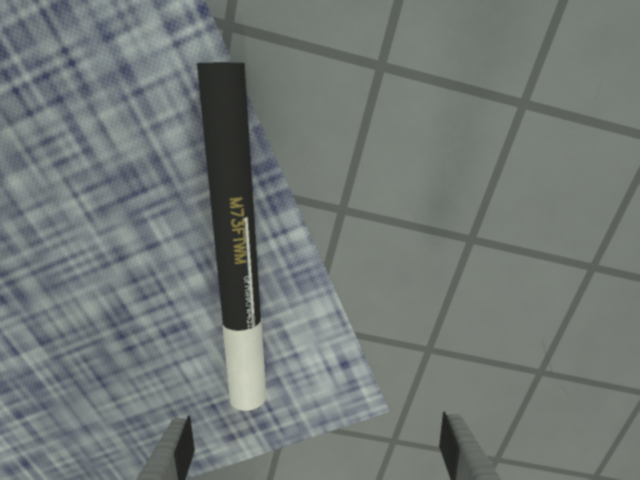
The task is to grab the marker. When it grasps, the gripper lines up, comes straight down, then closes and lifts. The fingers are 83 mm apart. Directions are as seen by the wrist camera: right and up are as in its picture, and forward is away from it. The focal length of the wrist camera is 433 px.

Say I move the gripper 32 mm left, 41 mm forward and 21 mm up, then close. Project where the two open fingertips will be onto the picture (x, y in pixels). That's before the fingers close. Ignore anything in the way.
[145, 340] and [339, 337]

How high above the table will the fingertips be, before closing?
7 mm

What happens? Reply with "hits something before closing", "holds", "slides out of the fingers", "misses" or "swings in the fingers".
holds
